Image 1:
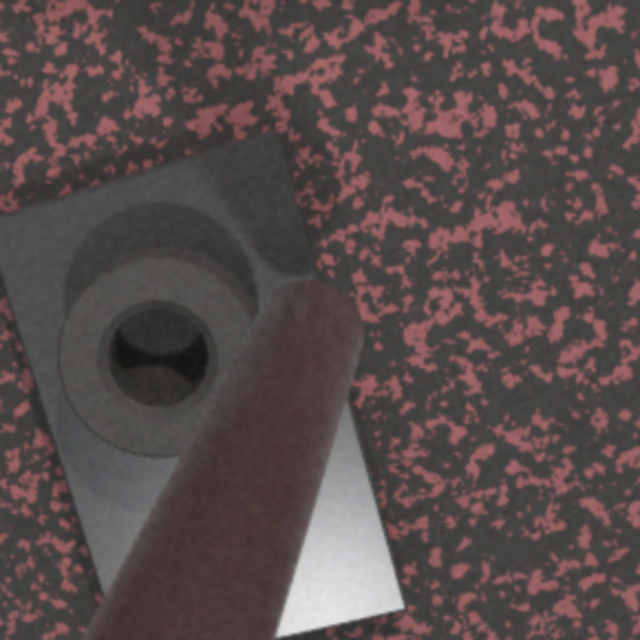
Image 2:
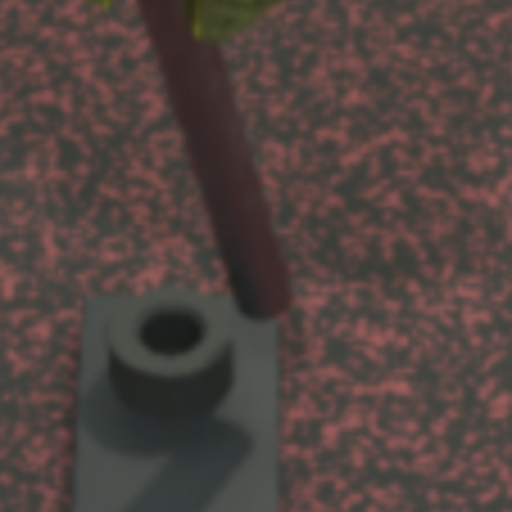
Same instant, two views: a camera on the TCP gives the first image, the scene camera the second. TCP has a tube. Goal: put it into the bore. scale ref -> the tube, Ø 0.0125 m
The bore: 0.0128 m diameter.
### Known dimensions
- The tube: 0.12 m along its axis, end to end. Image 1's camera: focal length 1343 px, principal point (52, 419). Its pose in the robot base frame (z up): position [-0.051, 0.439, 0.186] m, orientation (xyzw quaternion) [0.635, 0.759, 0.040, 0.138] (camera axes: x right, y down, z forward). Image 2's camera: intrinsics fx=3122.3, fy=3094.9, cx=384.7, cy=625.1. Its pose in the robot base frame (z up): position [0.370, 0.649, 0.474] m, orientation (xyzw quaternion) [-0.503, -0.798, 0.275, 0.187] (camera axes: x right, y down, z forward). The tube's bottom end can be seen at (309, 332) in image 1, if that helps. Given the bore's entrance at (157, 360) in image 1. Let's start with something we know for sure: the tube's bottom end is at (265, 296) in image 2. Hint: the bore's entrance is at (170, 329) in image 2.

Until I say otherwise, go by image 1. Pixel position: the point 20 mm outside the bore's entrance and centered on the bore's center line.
(142, 395)
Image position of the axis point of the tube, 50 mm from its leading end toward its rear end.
(230, 520)
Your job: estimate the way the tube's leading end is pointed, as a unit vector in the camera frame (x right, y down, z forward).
[0.30, -0.37, 0.88]
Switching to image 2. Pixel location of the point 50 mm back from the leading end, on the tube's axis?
(213, 130)
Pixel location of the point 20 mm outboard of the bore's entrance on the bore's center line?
(167, 258)
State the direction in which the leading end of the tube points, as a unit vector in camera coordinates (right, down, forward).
[0.16, 0.53, 0.83]
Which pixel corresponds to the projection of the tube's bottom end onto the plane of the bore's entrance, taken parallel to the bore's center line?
(265, 329)
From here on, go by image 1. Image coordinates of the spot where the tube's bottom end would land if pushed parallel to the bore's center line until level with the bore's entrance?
(307, 318)
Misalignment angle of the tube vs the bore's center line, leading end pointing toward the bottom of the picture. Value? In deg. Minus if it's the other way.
-9
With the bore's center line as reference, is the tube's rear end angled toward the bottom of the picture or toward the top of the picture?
Down
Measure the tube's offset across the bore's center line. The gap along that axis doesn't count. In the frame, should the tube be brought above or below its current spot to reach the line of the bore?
Below
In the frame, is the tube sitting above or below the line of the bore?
Above
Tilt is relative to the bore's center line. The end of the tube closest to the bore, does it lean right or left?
It leans right.
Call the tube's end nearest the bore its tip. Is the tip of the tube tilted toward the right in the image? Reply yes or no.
yes
